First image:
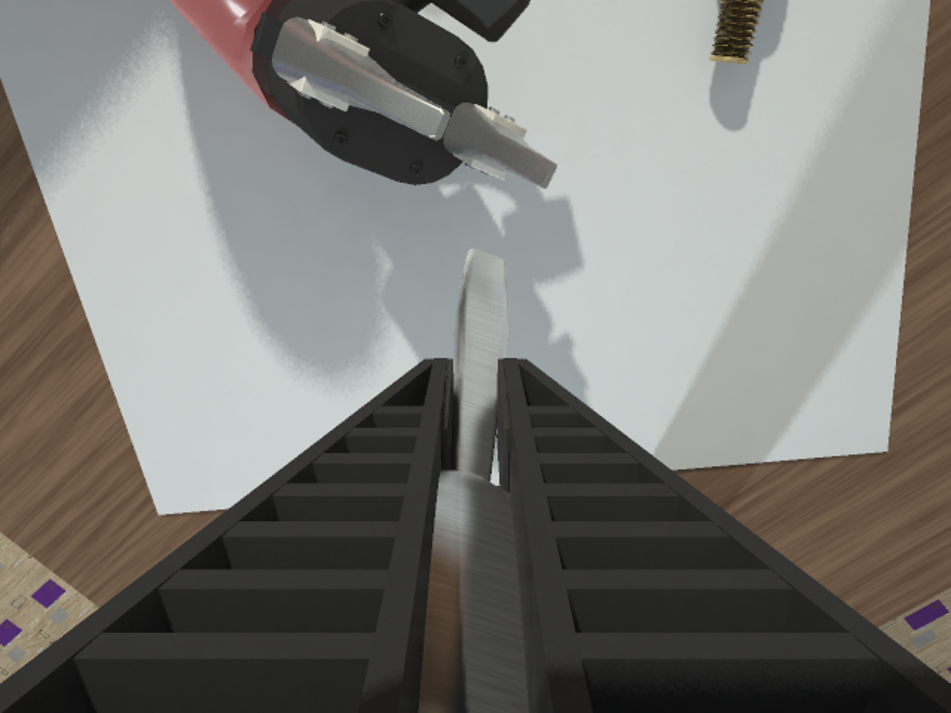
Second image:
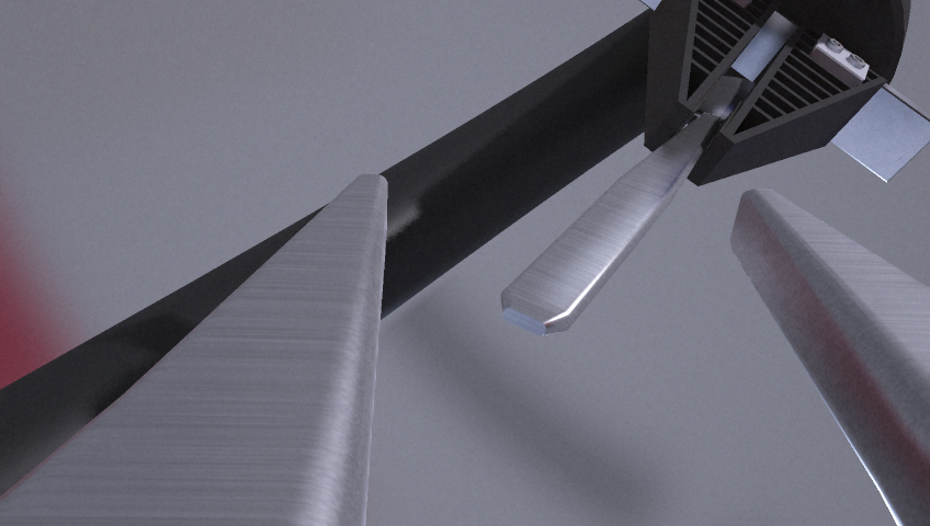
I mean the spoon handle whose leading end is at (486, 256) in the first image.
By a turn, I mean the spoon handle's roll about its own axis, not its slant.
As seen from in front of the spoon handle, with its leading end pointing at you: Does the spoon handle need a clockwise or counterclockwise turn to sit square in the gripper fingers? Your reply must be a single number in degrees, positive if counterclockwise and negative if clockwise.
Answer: -20
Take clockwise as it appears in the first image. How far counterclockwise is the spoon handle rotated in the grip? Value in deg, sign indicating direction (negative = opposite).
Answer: -20
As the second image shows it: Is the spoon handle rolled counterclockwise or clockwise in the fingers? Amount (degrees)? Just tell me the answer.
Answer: counterclockwise, 20 deg
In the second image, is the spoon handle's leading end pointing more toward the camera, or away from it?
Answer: toward
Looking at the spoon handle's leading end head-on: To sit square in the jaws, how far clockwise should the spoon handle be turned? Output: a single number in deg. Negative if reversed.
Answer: 20
